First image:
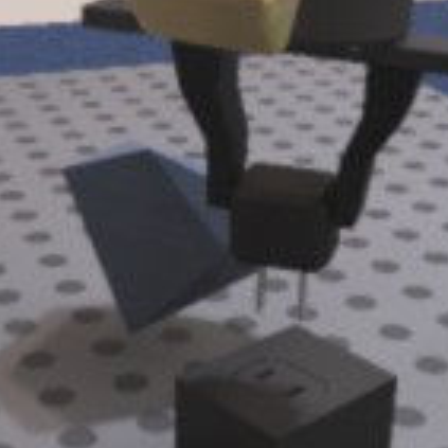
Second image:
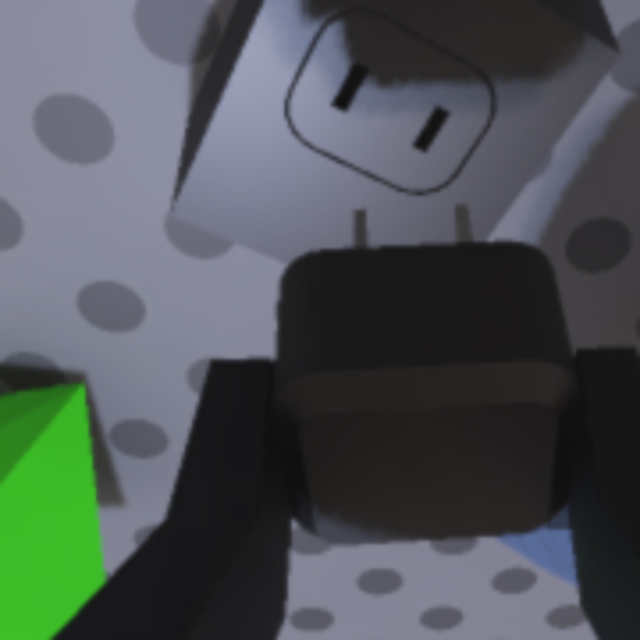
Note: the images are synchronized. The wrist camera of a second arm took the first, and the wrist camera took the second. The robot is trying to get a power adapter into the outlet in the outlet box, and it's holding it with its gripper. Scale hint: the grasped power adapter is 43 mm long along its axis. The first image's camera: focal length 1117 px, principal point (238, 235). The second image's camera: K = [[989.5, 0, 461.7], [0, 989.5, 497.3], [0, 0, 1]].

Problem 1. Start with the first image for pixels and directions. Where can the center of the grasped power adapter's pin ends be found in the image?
(281, 311)

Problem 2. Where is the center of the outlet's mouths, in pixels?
(279, 382)

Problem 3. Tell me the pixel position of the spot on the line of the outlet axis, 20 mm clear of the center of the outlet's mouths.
(282, 324)

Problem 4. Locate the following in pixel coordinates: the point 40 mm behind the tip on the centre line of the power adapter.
(287, 186)

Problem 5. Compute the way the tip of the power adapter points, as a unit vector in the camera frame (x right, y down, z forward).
[-0.03, 0.91, 0.41]

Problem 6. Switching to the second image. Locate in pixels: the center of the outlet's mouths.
(391, 109)

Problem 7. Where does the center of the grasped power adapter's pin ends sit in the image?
(411, 226)

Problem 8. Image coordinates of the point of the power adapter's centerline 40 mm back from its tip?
(429, 459)

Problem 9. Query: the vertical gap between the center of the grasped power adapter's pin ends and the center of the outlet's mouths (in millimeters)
22.2 mm

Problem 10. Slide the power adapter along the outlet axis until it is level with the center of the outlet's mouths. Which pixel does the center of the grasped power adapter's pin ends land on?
(403, 133)

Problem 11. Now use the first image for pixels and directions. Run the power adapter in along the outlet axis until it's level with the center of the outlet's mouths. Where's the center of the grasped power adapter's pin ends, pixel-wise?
(277, 375)

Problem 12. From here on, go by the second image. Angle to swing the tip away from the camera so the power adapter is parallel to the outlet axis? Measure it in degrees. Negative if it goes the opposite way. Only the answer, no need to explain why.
0

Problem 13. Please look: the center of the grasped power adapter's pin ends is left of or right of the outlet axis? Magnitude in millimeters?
Right, 1.5 mm

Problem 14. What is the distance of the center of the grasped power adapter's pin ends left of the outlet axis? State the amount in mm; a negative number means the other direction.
-1.5

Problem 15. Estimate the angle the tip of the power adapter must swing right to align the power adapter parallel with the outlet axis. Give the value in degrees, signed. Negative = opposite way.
0

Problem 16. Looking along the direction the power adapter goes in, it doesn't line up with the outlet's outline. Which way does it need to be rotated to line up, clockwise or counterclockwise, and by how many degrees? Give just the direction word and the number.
clockwise 31

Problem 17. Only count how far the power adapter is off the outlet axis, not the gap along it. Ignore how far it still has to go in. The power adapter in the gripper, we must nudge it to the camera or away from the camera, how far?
To the camera, 3.7 mm.

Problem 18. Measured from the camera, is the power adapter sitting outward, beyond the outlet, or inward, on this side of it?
Outward
